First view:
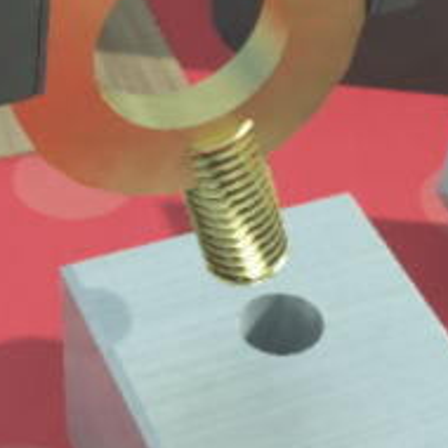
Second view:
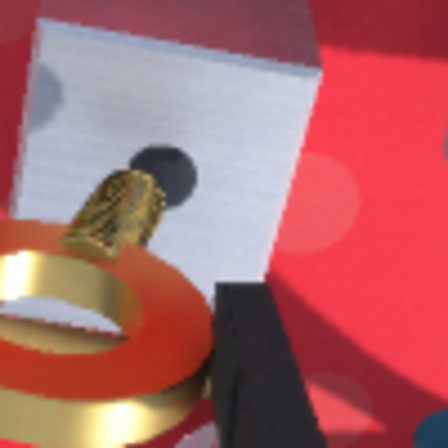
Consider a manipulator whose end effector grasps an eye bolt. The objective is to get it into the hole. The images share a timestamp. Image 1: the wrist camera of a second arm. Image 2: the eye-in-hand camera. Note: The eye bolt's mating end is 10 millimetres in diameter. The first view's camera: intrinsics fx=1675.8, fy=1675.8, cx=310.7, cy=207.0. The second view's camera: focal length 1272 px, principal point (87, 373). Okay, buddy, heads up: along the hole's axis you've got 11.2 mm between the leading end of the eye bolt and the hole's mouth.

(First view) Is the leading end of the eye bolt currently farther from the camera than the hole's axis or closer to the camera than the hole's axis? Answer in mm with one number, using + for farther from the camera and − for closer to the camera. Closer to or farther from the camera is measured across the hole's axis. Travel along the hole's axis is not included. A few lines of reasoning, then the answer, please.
The first view: tip at (247, 256), hole at (280, 323)
The second view: tip at (130, 201), hole at (161, 177)
Let g be the gap along the axis, d the offset away from the first view's camera, and s the offset to the right in the first view
s ≈ -4.4 mm
In the first view it looks 7.3 mm out along the axis: 0.7 g + 0.71 d + 0.01 s = 7.3
In the second view it looks 3.3 mm out along the axis: 0.45 g - 0.73 d + 0.52 s = 3.3
Solving: g = 11.2 mm, d = -0.7 mm
So: -0.7

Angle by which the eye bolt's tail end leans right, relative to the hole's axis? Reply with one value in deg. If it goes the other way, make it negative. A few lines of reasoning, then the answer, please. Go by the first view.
Tip at (247, 256)
30 mm back along its center line: (191, 59)
If it were straight, that would be at (259, 42)
The difference has a component of 65.6 px left
At about 9.89 px/mm, that's 65.6 / 9.89 = 6.6 mm
Its tail end leans asin(6.6 / 30) = 13° that way, so its tip points right
So: -13

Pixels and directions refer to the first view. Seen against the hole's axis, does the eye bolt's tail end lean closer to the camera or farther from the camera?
closer
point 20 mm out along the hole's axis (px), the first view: (290, 197)
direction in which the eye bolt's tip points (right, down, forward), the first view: [0.16, 0.68, 0.72]
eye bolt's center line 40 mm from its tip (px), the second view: (34, 347)
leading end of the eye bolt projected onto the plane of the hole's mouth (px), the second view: (133, 164)
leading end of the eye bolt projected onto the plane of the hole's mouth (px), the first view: (243, 325)
